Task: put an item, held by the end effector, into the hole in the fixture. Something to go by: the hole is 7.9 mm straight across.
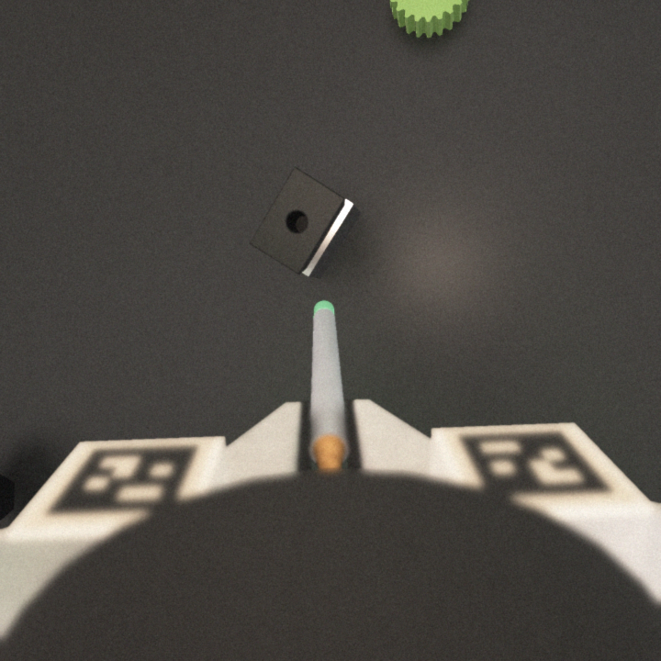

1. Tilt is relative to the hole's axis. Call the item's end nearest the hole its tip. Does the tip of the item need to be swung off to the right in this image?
Yes.
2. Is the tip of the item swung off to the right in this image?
No.
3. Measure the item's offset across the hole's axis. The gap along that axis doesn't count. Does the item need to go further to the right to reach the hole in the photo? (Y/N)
N
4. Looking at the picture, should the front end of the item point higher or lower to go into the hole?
lower
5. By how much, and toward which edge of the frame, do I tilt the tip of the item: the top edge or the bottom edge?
8° toward the bottom edge
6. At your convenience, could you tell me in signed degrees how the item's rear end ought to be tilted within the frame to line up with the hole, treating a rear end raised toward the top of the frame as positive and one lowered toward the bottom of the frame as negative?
+8°
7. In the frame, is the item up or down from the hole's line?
It's down from the line in the frame.
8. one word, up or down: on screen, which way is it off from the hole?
down
